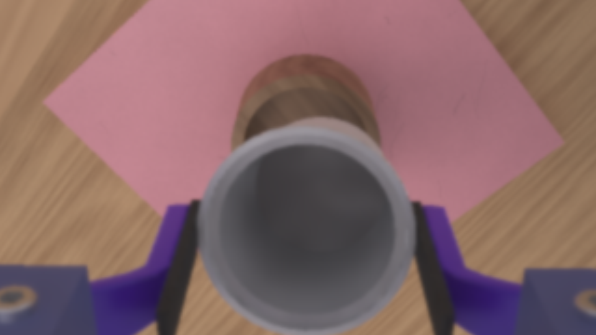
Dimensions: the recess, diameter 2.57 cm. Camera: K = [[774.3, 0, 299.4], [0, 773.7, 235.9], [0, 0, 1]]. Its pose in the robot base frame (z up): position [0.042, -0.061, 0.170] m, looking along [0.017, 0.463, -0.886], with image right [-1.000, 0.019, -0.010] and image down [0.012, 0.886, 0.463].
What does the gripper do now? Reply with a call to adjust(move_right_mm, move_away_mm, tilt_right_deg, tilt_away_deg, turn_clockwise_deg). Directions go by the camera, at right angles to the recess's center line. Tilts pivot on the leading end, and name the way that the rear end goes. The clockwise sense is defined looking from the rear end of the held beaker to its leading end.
adjust(-2.6, 4.8, 5, 12, 0)
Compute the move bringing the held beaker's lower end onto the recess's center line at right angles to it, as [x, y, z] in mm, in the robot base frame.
[2.6, 4.8, 0.0]
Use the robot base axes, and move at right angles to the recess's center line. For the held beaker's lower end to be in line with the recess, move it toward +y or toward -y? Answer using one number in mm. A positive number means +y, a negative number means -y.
4.8
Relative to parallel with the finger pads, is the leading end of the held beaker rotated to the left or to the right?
Right
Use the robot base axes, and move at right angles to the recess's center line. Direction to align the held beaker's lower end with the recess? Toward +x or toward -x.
+x
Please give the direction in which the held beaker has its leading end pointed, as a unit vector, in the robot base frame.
[-0.08, 0.20, -0.98]
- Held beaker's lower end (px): (320, 188)
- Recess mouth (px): (305, 148)
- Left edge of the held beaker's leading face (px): (250, 187)
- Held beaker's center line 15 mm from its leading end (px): (313, 209)
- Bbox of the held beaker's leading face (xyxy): [251, 117, 391, 255]
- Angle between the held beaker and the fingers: 12.7°
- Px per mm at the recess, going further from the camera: 4.6
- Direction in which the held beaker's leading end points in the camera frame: [0.10, -0.27, 0.96]
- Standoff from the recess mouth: 30.7 mm
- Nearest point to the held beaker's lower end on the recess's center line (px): (305, 214)
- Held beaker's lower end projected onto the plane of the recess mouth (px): (318, 125)
